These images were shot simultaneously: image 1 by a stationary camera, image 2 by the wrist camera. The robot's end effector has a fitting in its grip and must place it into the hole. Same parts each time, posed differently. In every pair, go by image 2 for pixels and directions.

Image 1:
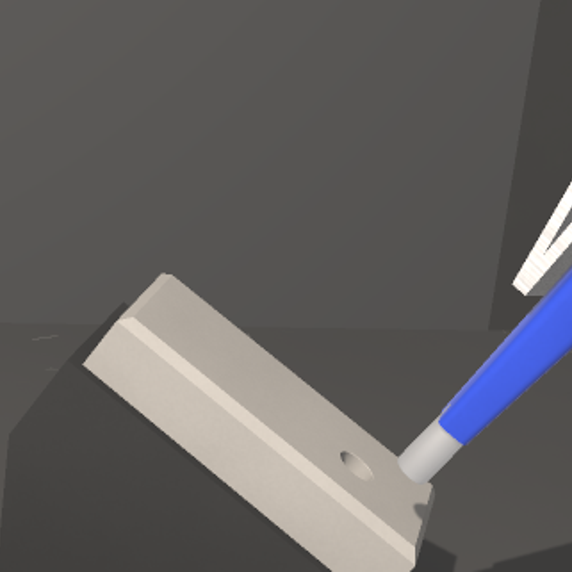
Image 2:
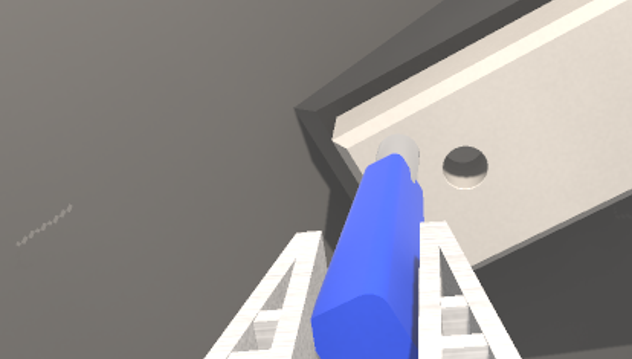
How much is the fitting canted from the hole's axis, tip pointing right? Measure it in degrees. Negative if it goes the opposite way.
2.1
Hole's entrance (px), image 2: (465, 168)
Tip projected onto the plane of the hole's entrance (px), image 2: (399, 129)

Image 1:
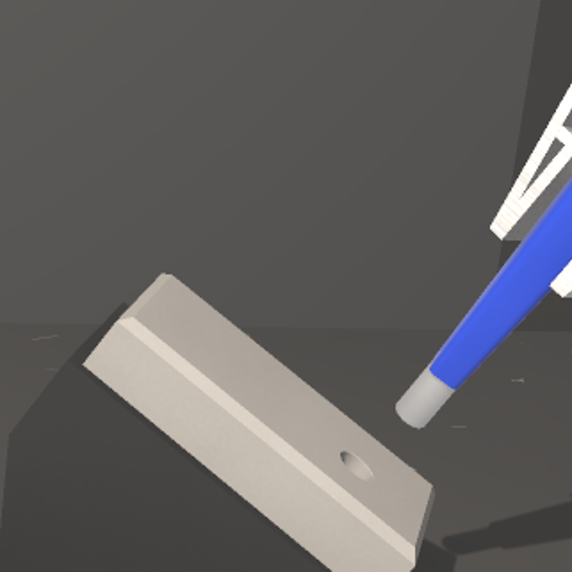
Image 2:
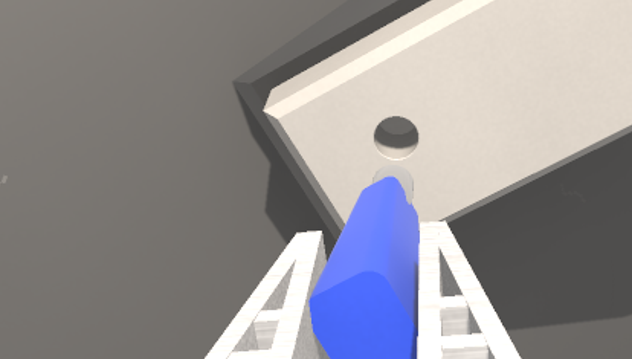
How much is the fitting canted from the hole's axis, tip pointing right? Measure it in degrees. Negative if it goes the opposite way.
1.7
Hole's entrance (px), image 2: (396, 138)
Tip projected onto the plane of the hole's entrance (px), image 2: (394, 152)
